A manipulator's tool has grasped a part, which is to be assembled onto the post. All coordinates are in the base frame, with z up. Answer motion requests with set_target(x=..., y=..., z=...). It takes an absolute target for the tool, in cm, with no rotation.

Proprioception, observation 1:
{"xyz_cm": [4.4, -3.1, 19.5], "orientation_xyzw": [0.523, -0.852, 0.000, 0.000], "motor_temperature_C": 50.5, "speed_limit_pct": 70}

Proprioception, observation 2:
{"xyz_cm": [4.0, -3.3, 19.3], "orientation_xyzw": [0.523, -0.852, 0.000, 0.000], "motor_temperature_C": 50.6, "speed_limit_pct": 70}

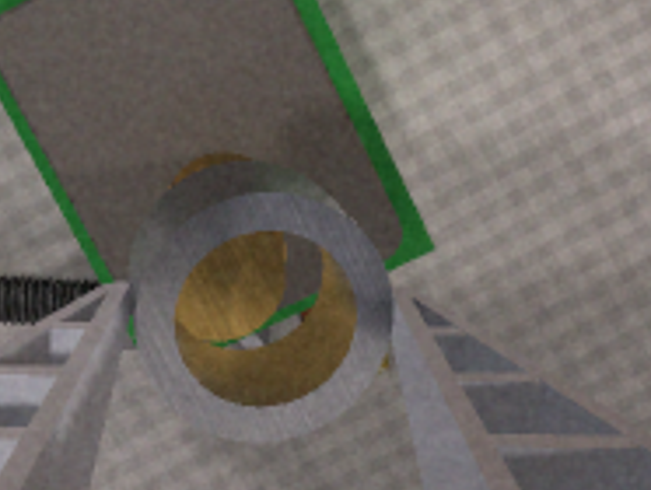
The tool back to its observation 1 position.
set_target(x=4.4, y=-3.1, z=19.5)
